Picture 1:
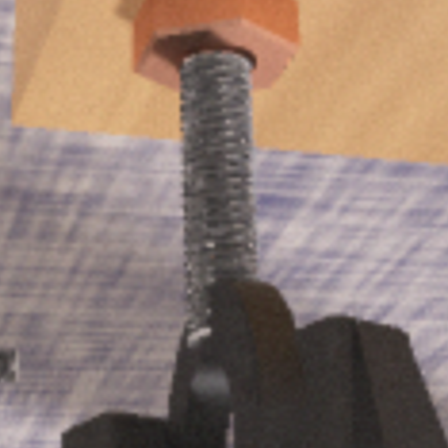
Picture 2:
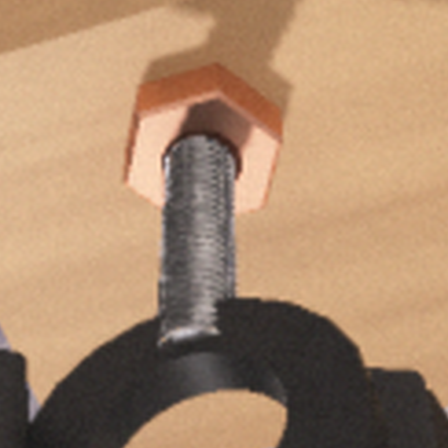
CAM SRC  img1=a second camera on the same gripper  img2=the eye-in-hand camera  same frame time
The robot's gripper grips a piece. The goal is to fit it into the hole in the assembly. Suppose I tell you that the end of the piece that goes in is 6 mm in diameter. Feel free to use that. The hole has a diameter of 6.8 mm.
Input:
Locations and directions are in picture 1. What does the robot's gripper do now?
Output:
It's lined up and straight, so slide it straight in.
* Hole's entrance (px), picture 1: (216, 63)
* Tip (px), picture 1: (214, 66)
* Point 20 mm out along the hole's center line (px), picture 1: (225, 297)
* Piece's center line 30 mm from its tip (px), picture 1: (229, 431)
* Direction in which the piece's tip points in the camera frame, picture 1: [-0.04, -0.87, 0.48]
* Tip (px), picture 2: (199, 164)
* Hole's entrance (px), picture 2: (201, 163)
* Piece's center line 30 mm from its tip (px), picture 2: (195, 432)
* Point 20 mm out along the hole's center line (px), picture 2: (199, 326)
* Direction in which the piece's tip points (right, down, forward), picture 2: [0.05, -0.42, 0.91]
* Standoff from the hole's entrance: 0.2 mm
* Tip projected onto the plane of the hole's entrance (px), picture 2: (199, 163)
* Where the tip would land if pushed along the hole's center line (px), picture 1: (214, 64)
